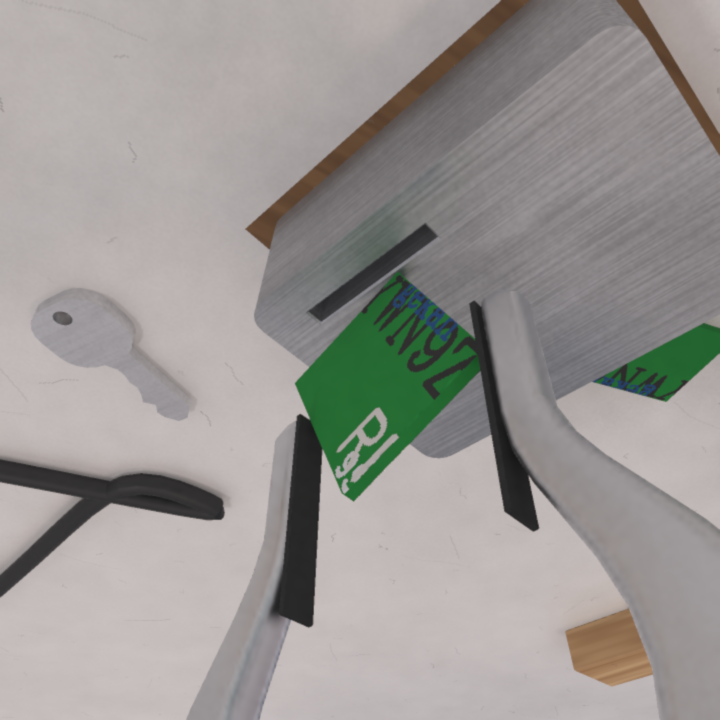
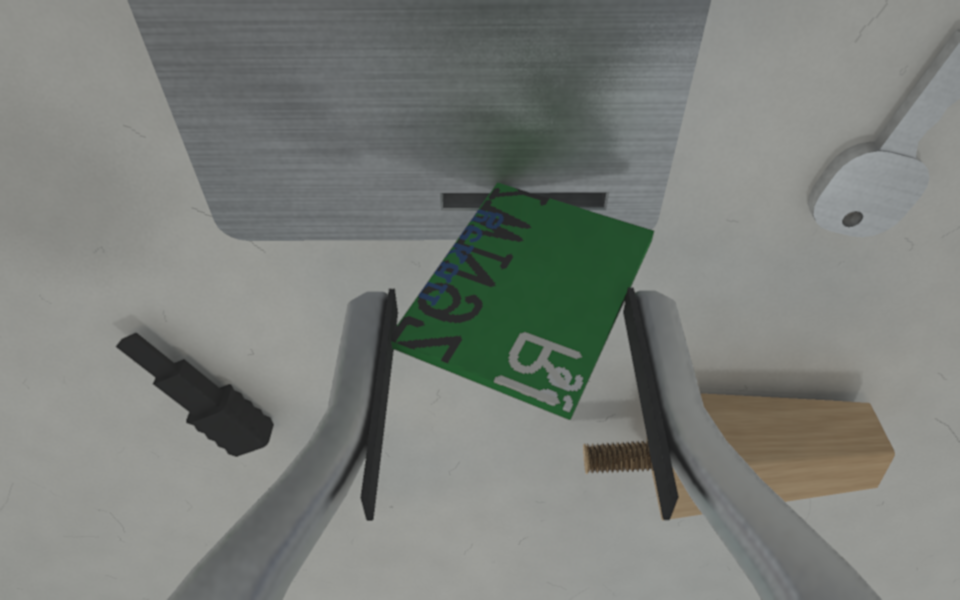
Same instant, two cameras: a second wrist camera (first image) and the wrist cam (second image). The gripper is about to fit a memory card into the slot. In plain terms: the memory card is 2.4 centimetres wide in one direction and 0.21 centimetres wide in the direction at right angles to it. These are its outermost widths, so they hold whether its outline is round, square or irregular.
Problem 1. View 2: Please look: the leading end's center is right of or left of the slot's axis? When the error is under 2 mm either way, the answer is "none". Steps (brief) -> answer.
Leading end at [573, 210], slot at [524, 201]
Gap along the axis ≈ 5.3 mm
Pushed straight in, it lands at [570, 186]
Its miss has a component of 47.3 px right
Scale that way ≈ 6.65 px/mm
Offset = 47.3 / 6.65 = 7.1 mm
Final answer: Right
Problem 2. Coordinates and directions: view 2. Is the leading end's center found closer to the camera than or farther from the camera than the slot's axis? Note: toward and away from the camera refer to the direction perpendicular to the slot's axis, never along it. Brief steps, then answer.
View 2: leading end at [573, 210], slot at [524, 201]
View 1: leading end at [349, 331], slot at [369, 277]
Let g be the gap along the axis, d the offset away from view 2's camera, and s the offset to the right in view 2
s ≈ 7.1 mm
In view 2 it looks 1.7 mm out along the axis: 0.65 g + 0.76 d - 0.04 s = 1.7
In view 1 it looks 8.7 mm out along the axis: 0.58 g - 0.49 d + 0.65 s = 8.7
Solving: g = 5.4 mm, d = -2.0 mm
Final answer: Closer
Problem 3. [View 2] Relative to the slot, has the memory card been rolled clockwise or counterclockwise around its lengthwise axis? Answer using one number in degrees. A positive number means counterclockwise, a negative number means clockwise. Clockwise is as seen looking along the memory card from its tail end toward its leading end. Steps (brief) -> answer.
Across its leading end, its midline runs from [497, 186] to [653, 235]
Matched to the slot, that would run from [497, 186] to [653, 235]
So it's rolled about 0°
Final answer: 0
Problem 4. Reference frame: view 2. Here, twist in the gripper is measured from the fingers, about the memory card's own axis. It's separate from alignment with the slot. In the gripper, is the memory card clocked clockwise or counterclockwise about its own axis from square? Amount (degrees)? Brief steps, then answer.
Across its leading end, its midline runs from [497, 186] to [653, 235]
Square in the fingers, that would run from [497, 186] to [653, 235]
So it's rolled about 0°
Final answer: 0°
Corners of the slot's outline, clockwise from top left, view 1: [308, 312], [425, 224], [438, 238], [321, 323]
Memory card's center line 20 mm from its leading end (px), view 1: [387, 383]
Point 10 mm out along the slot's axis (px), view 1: [367, 317]
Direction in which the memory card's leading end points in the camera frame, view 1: [-0.26, -0.39, 0.88]
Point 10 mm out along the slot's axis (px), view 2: [526, 247]
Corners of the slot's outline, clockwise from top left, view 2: [442, 194], [606, 193], [604, 208], [443, 209]
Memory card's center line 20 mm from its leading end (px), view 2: [516, 307]
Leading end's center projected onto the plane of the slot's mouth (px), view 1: [351, 310]
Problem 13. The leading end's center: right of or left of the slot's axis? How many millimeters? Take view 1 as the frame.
2.6 mm left
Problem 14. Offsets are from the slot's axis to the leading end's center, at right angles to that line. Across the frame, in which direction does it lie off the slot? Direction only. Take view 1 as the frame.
left
